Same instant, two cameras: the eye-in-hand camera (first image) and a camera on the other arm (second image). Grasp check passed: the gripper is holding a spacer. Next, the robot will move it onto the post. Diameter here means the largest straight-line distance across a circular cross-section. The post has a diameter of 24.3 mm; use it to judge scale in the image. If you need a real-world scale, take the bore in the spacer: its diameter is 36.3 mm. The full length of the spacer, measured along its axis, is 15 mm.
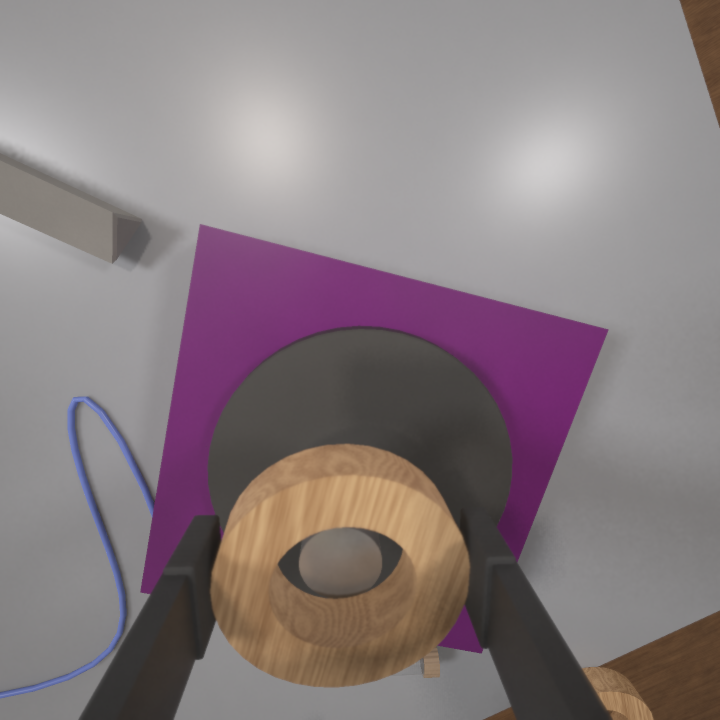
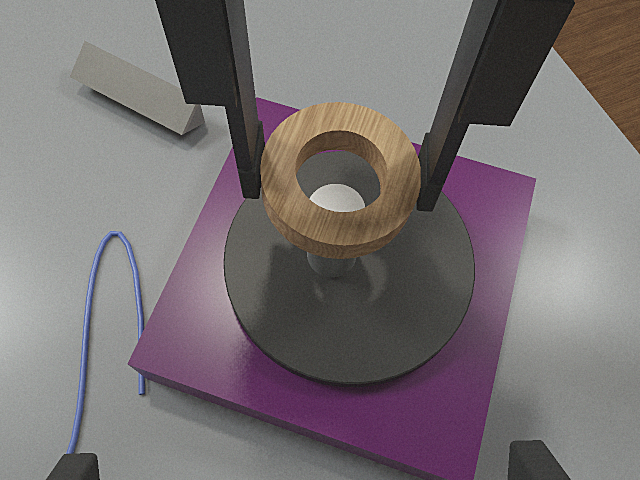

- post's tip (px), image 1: (340, 564)
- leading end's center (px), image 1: (340, 546)
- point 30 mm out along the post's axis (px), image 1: (341, 660)
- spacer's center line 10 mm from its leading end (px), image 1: (342, 573)
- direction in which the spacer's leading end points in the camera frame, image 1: [-0.09, -0.27, 0.96]
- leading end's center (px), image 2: (337, 187)
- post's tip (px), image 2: (336, 209)
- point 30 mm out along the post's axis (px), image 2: (340, 171)
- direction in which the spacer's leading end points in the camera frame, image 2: [-0.07, 0.37, 0.93]
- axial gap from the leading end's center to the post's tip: 3.2 mm
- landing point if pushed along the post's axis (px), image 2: (337, 191)
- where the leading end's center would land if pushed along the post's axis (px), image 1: (339, 538)
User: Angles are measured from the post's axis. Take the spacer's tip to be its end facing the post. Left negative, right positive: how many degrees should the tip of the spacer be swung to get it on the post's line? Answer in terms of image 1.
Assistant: 3°
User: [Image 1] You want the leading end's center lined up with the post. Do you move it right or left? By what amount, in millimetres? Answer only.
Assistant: 0.2 mm right
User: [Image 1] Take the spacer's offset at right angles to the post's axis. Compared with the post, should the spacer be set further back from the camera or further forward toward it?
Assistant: Further back
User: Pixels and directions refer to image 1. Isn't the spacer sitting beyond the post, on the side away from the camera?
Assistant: No
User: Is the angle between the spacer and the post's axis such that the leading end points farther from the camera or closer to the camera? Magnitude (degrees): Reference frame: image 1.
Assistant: 3° closer
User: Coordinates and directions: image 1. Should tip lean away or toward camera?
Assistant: away
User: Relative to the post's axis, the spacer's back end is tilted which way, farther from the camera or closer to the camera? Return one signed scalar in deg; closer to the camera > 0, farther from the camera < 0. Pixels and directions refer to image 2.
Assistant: +3
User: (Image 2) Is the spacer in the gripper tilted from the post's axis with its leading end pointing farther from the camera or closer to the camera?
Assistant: farther
